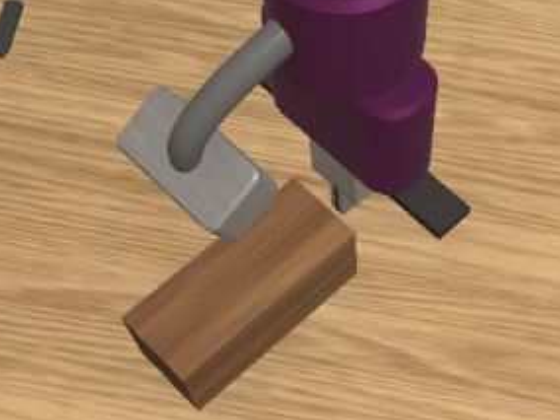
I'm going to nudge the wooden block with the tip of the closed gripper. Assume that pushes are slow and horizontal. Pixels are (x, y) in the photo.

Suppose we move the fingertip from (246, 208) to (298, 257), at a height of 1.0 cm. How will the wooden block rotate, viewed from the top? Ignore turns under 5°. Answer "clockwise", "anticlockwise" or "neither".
clockwise
